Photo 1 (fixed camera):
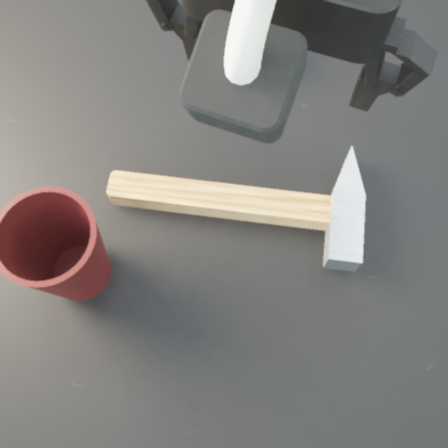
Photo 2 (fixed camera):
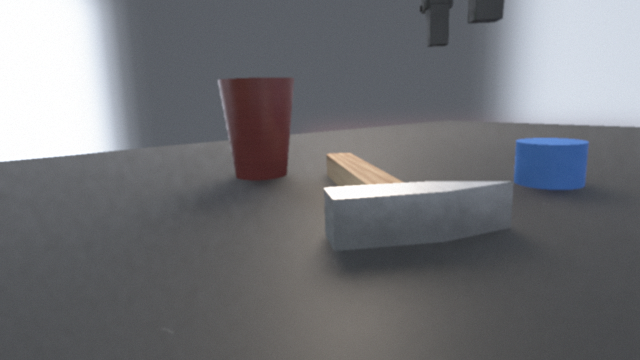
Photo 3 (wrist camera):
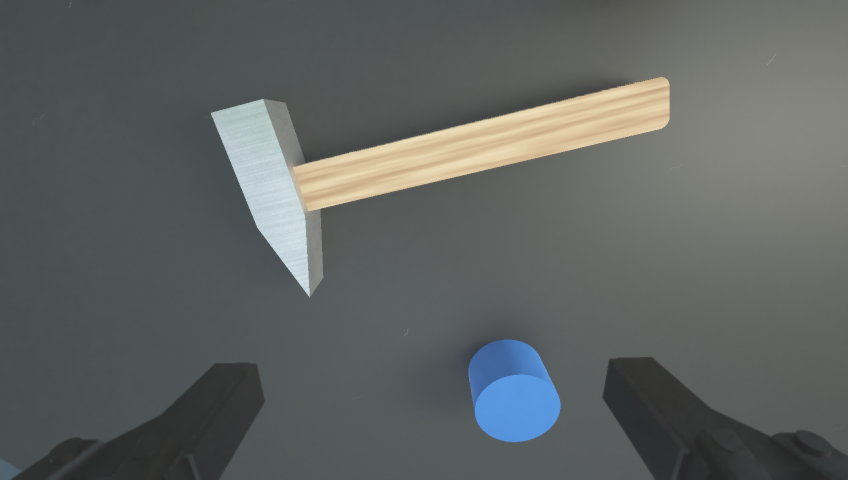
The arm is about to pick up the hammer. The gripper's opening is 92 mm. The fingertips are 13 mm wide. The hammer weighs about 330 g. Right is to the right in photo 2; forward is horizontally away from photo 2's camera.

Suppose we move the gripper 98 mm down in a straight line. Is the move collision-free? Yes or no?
No
